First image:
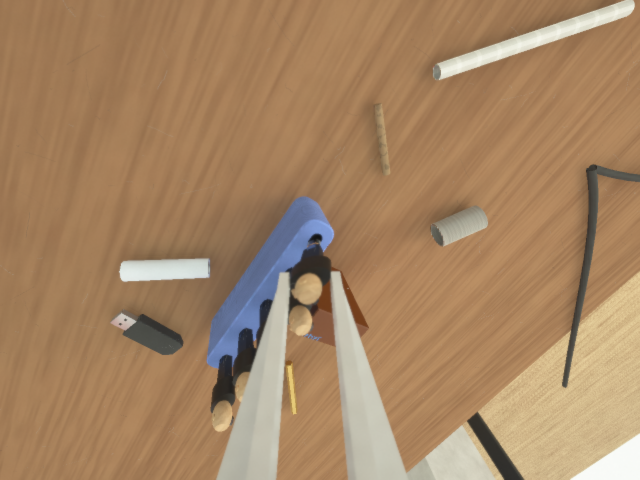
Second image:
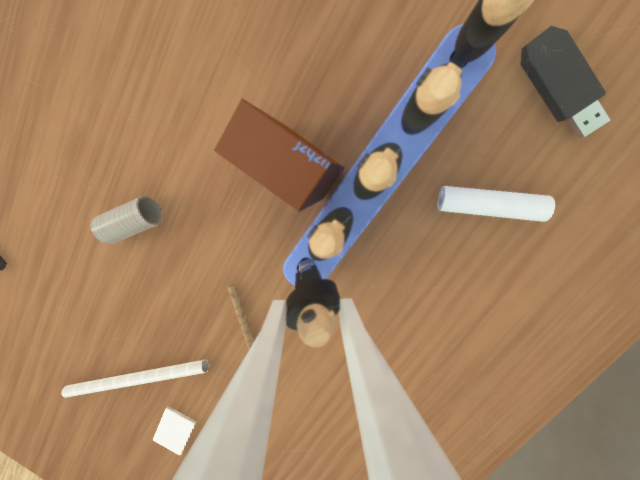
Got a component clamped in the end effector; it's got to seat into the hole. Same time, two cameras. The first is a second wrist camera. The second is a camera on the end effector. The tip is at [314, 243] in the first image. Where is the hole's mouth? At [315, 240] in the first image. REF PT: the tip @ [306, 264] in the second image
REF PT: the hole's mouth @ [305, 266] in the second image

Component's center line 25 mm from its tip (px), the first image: [311, 263]
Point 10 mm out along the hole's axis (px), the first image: [319, 249]
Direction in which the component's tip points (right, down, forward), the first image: [0.03, -0.39, 0.92]
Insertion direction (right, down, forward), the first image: [-0.22, -0.49, 0.84]
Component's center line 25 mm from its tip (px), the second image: [310, 290]
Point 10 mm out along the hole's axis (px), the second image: [300, 273]
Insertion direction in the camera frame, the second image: [0.16, -0.21, 0.96]
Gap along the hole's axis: 1 mm
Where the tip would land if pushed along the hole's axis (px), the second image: [307, 264]
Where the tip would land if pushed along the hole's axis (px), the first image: [313, 242]
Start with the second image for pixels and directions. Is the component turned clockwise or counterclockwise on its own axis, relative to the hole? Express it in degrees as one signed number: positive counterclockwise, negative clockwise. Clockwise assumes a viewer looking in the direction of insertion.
-30
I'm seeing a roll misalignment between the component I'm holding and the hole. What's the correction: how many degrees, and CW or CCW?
30° CCW
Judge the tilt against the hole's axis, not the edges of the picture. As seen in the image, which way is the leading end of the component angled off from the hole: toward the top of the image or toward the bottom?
top
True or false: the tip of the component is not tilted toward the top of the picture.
False
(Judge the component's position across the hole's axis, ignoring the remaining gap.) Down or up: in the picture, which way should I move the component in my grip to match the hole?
down
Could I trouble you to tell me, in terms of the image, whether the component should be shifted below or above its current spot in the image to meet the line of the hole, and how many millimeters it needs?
Below, 1 mm
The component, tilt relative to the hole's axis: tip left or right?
Left
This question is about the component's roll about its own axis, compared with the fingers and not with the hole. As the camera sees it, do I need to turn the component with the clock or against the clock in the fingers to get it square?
with
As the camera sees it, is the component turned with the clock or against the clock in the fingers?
against
